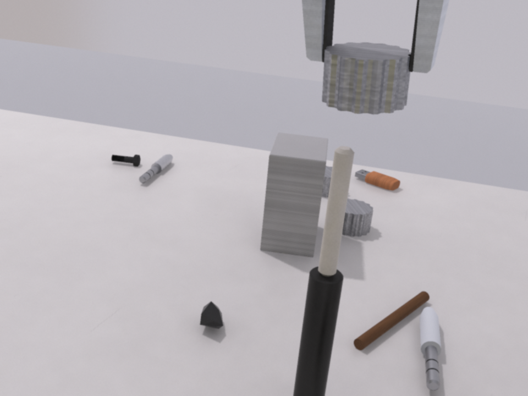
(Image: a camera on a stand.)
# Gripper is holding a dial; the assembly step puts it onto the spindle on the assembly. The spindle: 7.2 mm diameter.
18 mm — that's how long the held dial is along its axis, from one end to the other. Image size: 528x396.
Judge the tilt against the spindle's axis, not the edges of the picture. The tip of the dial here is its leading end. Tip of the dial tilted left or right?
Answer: Right

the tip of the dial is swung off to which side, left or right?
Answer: right

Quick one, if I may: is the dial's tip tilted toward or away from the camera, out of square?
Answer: Away

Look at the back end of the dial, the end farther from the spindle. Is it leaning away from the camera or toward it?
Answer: Toward it

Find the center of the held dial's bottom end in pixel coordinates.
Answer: (363, 101)

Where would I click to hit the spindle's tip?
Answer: (345, 147)

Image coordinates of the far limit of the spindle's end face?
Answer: (345, 146)

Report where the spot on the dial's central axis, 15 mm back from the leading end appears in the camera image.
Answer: (367, 59)

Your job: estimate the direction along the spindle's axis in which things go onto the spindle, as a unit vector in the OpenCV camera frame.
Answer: [-0.09, 0.92, 0.39]

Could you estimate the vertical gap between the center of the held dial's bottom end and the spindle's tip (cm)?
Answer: 1.79 cm

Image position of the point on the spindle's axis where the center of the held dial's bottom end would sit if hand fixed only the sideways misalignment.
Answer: (352, 100)

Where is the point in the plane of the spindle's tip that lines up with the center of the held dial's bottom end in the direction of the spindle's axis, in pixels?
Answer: (356, 149)
